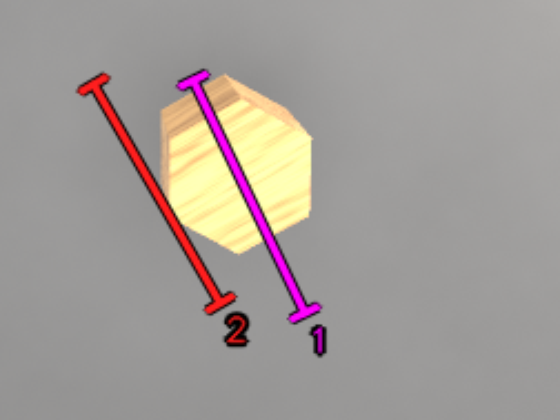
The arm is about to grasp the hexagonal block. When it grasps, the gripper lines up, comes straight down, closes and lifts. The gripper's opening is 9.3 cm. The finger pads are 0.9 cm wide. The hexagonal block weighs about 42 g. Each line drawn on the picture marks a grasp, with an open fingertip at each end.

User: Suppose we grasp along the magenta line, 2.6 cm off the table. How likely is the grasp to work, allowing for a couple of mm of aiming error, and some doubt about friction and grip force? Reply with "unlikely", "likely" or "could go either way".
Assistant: likely
